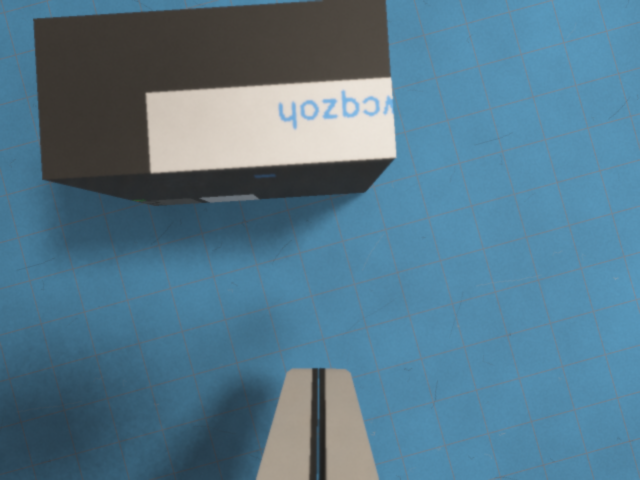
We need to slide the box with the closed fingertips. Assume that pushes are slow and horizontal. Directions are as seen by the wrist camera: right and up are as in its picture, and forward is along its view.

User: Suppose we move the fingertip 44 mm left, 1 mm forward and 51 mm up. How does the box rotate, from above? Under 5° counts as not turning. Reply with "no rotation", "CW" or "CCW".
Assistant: CW
